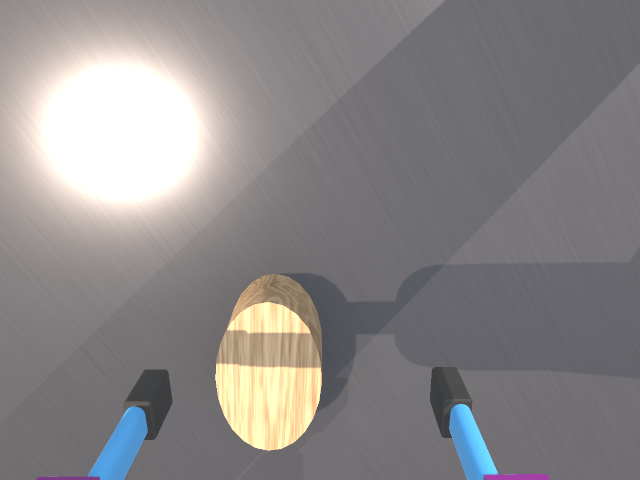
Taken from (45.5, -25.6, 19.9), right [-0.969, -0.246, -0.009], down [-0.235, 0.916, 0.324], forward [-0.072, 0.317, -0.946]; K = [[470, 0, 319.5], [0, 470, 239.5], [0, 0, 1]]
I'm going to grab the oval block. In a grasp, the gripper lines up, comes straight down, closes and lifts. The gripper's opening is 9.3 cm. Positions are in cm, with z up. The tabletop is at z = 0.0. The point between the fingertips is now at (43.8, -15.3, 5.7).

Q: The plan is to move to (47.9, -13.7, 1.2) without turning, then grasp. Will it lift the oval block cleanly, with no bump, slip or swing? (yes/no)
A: no

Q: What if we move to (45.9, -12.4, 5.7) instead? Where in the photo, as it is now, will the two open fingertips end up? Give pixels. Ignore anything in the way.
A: (105, 437) and (352, 436)

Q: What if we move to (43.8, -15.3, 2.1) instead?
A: (196, 335) and (412, 333)

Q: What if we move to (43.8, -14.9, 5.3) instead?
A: (172, 389) and (424, 387)

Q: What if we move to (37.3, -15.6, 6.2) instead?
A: (347, 428) and (609, 426)

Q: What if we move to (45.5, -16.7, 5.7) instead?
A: (128, 342) and (396, 340)

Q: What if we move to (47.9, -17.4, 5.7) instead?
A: (59, 309) and (333, 306)
